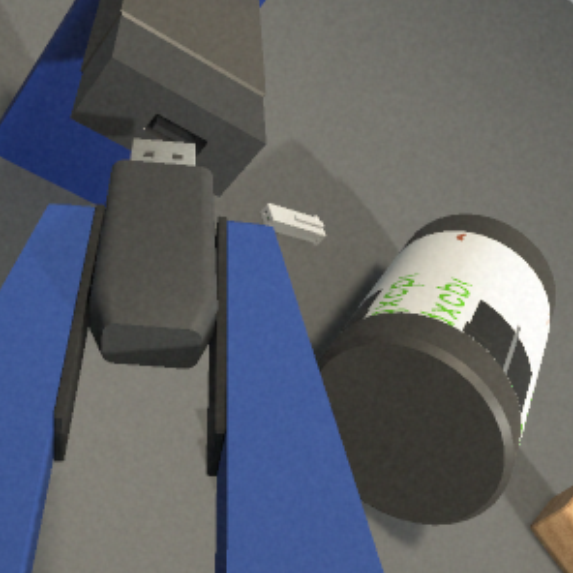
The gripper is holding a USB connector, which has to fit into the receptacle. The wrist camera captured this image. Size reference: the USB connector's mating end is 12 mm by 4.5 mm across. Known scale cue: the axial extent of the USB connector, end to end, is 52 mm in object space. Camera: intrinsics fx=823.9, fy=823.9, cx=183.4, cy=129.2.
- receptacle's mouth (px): (176, 136)
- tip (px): (163, 150)
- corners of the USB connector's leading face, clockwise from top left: (132, 137), (195, 143), (193, 163), (131, 157)
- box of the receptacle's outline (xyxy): [143, 113, 208, 158]
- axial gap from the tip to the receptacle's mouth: 1.1 cm
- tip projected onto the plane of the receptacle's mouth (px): (166, 119)
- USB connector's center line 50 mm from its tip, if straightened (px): (141, 357)

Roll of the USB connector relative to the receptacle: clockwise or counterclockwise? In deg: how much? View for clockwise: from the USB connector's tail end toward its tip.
counterclockwise, 27 degrees

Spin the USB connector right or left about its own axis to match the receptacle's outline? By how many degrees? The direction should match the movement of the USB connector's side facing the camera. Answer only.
right, 27 degrees

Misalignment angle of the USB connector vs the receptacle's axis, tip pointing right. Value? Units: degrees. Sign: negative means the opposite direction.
-1

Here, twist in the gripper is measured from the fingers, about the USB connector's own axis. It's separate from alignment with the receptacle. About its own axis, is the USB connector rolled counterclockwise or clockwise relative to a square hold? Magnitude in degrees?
0 degrees

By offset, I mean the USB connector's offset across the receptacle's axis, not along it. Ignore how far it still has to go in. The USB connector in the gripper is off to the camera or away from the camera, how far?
To the camera, 4 mm.

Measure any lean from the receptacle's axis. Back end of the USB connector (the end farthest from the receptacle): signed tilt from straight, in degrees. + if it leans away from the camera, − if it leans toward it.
-6°

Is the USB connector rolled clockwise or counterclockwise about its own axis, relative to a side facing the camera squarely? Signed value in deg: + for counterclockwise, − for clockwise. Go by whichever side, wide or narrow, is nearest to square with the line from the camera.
-2
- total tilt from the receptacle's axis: 6 degrees
